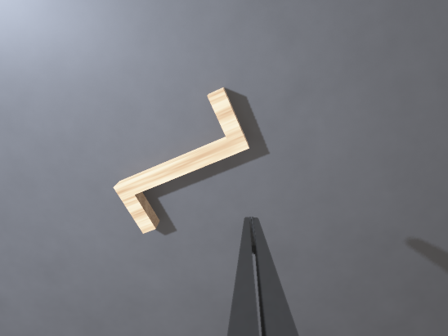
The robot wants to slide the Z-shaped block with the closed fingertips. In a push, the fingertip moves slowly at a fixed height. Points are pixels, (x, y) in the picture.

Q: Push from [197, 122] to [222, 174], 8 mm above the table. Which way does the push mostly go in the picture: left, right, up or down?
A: down

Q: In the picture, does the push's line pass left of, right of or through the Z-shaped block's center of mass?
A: Right of it

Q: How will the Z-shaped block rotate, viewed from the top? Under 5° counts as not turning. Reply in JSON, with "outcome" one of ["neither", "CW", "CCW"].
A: {"outcome": "CW"}
